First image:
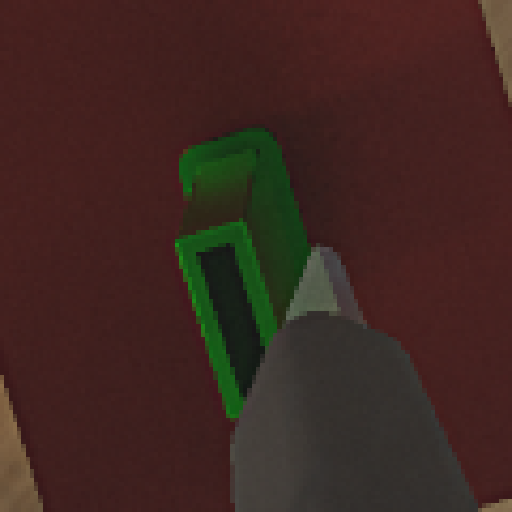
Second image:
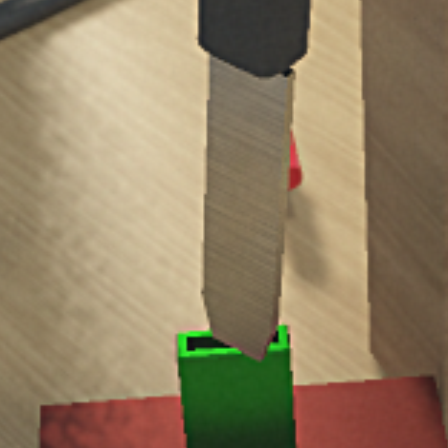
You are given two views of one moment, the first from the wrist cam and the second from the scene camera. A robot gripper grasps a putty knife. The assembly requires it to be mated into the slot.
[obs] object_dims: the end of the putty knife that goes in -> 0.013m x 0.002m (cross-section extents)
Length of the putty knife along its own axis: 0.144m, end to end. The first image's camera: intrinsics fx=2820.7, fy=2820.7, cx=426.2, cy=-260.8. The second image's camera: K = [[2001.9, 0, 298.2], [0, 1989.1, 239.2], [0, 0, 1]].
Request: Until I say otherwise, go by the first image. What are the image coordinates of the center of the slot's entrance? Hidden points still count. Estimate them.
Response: (236, 321)
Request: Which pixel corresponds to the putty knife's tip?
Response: (296, 304)
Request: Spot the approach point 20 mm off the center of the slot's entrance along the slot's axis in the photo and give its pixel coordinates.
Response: (225, 381)
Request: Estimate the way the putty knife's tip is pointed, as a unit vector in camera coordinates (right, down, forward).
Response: [-0.08, 0.06, 1.00]
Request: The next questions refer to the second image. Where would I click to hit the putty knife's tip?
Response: (238, 347)
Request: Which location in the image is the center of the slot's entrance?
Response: (232, 340)
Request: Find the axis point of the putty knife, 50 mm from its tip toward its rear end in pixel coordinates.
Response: (250, 88)
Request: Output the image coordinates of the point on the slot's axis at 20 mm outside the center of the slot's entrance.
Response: (224, 238)
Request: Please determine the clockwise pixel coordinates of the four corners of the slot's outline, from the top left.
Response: (186, 337), (278, 329), (279, 343), (187, 350)
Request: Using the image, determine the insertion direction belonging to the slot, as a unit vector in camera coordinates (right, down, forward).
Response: [0.04, 0.80, 0.59]
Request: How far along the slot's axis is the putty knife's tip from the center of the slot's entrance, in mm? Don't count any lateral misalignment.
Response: 3.6 mm
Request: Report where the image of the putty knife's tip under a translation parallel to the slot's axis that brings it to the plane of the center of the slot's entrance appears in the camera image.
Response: (239, 365)
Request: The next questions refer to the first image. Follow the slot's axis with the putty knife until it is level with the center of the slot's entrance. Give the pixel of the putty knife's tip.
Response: (297, 294)
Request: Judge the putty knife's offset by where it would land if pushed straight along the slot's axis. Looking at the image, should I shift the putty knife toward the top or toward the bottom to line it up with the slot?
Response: Shift it toward the bottom of the image.
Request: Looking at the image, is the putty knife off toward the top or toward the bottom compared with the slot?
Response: It's off toward the top of the image.
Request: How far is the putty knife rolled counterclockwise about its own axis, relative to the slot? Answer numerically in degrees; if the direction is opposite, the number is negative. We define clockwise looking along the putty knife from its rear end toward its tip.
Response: -39
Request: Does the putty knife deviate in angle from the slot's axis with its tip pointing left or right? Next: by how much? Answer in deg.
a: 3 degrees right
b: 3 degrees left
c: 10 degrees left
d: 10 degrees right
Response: b
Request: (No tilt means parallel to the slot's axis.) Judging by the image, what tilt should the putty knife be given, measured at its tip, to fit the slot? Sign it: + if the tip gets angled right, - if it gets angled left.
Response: 3°
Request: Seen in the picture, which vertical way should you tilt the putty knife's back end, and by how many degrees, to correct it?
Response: Down, 6°
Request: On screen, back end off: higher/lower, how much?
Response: Higher, 6°
